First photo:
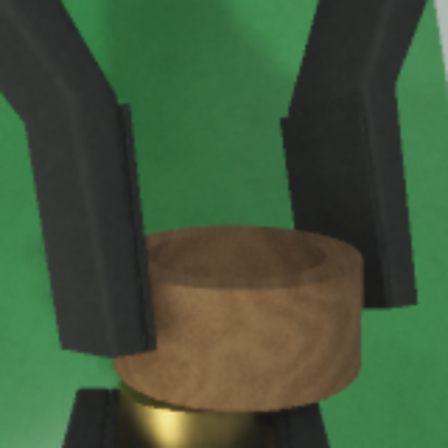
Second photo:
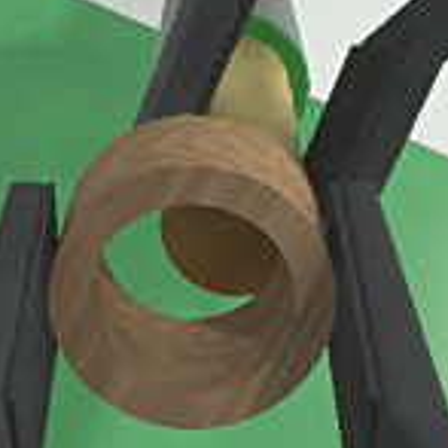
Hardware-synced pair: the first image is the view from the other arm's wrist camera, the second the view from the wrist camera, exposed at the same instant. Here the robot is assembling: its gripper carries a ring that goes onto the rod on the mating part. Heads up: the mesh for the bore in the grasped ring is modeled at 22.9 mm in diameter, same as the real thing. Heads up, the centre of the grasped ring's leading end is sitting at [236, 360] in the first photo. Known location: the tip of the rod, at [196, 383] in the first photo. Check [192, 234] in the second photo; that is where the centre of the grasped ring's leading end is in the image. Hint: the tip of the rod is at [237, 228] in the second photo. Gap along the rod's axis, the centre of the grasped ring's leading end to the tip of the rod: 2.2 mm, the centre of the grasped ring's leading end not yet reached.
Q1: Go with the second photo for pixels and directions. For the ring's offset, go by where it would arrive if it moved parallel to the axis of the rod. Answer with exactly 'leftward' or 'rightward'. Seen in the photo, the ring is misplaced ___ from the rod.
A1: leftward
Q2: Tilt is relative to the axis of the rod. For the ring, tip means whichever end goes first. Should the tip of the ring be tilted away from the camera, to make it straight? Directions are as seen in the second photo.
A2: No
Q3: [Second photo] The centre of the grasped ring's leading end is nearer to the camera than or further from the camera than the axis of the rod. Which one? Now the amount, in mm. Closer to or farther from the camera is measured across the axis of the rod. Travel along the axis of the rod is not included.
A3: 0 mm
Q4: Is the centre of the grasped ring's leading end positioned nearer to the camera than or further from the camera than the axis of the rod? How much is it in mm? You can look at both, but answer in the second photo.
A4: 0 mm
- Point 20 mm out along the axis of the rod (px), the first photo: [196, 227]
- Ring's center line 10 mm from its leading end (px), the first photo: [236, 285]
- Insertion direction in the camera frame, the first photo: [0.00, 1.00, 0.06]
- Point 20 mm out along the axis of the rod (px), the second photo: [241, 329]
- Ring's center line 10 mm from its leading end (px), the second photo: [192, 279]
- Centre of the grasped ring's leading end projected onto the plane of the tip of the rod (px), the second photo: [192, 225]
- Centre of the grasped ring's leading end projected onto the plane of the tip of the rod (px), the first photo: [236, 377]
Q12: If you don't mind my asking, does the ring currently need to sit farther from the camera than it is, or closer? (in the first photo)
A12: closer
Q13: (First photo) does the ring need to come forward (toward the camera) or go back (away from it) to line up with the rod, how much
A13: forward, 2 mm
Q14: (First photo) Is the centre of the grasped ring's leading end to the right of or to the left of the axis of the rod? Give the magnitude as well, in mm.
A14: Right, 5 mm
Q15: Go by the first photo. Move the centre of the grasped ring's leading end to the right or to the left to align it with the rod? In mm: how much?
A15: Left, 5 mm
